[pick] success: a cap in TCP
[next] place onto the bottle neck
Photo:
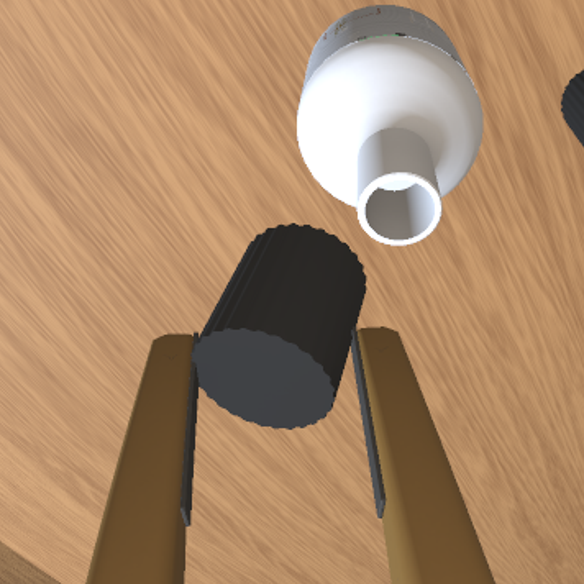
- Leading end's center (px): [304, 275]
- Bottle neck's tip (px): [400, 211]
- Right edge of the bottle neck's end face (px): [442, 211]
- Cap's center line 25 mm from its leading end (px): [261, 380]
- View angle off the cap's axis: 43°
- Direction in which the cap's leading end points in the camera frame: [0.24, -0.52, 0.82]
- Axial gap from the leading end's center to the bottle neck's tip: 10 mm
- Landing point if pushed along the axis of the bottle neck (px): [308, 242]
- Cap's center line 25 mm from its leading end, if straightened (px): [292, 378]

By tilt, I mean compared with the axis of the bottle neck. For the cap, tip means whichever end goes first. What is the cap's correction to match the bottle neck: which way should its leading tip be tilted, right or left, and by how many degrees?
Left, 11 degrees

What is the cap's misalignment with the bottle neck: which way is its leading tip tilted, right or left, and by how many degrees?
Right, 11 degrees

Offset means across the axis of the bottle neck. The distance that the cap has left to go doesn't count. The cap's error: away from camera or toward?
Away from the camera.

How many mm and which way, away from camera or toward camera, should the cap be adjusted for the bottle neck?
7 mm toward the camera.

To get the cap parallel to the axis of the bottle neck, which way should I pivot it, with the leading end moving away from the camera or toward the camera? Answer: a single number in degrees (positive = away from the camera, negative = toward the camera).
3

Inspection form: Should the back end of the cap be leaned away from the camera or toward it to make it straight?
The back end should be leaned 3° toward the camera.

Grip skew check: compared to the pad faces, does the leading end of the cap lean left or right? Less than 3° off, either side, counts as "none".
Right
